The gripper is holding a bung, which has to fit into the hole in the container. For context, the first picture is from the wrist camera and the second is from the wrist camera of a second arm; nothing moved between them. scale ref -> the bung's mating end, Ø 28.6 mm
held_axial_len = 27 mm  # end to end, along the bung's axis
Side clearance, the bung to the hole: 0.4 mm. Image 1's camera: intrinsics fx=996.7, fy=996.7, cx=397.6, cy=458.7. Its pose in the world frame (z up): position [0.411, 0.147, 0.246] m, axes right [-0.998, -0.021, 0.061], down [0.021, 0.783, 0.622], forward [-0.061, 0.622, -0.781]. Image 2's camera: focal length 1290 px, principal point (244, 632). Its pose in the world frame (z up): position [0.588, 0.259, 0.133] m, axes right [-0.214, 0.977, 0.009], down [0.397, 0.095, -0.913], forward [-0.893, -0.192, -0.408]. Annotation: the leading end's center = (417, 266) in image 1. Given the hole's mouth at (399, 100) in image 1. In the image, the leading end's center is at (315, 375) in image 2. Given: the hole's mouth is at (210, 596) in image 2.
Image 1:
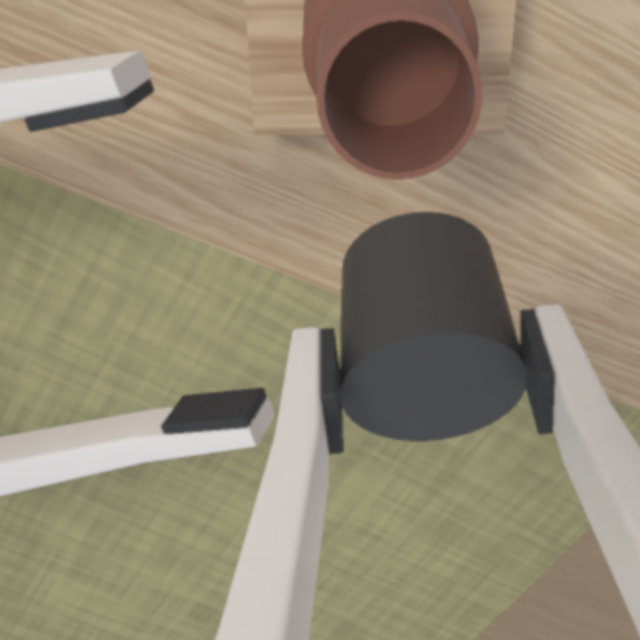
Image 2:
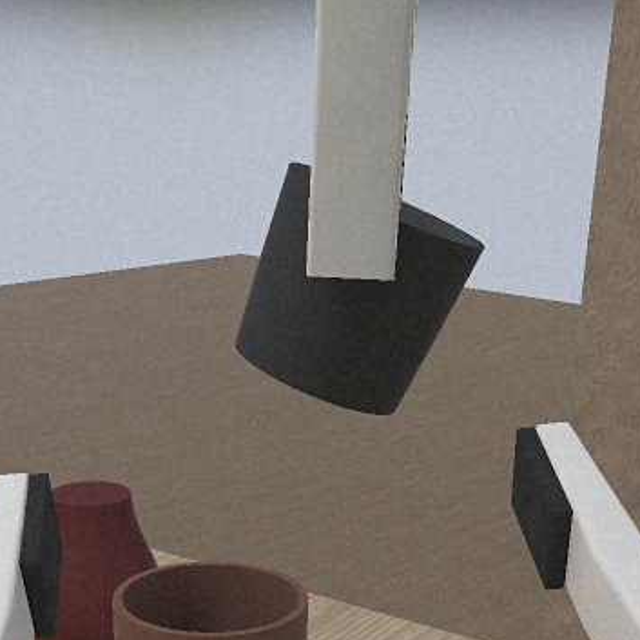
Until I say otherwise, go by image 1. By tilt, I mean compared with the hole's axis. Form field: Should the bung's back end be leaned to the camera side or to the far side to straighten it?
The back end should be leaned 21° to the camera side.

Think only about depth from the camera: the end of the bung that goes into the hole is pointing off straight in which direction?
Toward the camera

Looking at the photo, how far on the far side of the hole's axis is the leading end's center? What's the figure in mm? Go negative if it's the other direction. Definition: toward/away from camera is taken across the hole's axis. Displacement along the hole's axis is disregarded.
16.1

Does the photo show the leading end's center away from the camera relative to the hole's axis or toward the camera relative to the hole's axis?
away
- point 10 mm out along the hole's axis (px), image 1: (403, 118)
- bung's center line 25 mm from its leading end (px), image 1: (433, 383)
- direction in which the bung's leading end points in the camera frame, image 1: [-0.09, -0.86, 0.51]
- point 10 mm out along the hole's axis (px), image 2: (210, 539)
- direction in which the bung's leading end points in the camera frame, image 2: [-0.36, 0.84, 0.41]
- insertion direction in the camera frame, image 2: [-0.01, 0.91, 0.41]
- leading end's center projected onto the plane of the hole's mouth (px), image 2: (308, 602)
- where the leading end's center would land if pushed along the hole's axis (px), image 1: (403, 180)
